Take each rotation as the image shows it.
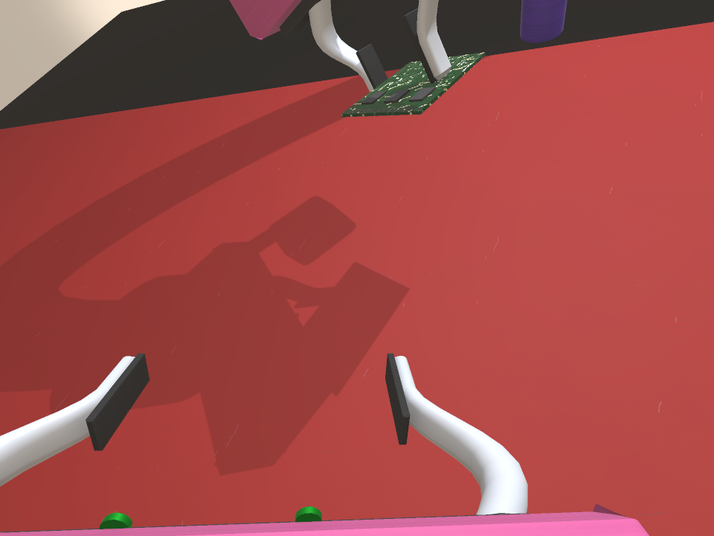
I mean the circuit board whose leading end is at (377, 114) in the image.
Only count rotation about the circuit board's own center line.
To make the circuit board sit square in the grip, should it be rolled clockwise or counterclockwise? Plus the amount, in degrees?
Counterclockwise, 19°
